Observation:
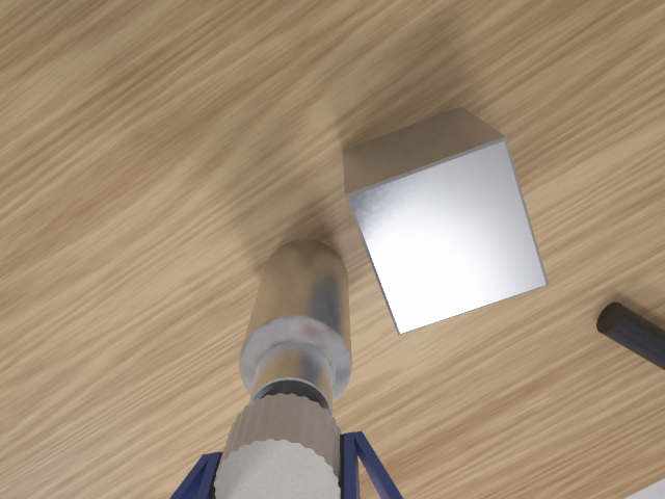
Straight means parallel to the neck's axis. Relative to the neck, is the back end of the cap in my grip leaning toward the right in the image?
No
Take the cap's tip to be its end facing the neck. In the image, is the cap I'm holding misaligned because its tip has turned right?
Yes
